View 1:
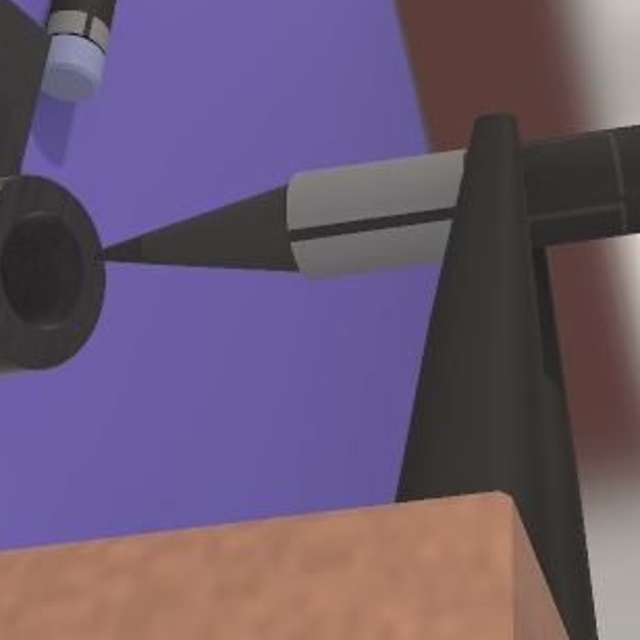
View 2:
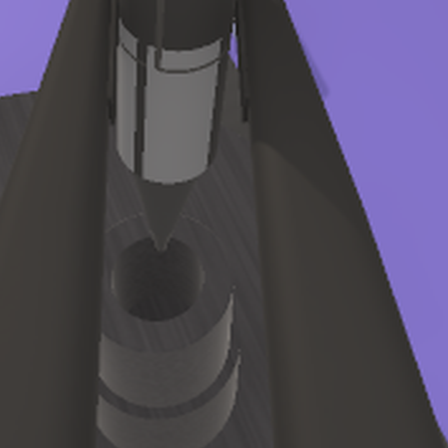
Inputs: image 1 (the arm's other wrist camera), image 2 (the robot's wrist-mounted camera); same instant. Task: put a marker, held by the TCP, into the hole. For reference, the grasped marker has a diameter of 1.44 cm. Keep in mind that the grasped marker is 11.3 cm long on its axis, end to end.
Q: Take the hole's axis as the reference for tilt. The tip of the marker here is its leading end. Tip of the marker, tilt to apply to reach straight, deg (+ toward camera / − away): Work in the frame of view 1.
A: -5°

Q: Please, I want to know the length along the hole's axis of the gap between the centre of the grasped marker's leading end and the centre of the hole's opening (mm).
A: 6 mm

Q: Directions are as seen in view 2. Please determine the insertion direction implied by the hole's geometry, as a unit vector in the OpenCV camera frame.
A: [-0.04, 0.68, 0.74]

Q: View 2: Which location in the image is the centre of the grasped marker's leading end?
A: [160, 248]

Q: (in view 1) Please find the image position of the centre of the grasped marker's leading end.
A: [98, 255]

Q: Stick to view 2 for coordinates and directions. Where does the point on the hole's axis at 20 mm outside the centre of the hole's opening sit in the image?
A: [154, 214]

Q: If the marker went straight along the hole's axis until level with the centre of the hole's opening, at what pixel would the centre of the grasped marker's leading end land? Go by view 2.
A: [161, 266]

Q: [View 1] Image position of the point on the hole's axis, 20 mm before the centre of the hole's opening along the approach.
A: [191, 249]

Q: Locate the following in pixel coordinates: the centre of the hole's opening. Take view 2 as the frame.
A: [157, 277]

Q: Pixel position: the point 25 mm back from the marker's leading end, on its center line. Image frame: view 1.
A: [285, 229]

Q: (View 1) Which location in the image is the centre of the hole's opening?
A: [45, 270]

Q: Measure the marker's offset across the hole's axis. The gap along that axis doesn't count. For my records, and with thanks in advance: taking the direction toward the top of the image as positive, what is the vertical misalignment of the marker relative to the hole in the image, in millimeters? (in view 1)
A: +1 mm

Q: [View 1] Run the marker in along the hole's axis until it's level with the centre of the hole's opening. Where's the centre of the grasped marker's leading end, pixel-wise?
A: [54, 262]

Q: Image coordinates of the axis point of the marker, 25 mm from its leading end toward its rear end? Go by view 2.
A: [166, 153]

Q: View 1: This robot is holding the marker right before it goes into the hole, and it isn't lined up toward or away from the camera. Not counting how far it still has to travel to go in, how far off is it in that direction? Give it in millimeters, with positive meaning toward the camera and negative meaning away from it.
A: -2 mm

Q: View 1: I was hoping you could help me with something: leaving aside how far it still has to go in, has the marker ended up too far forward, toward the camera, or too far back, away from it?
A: back
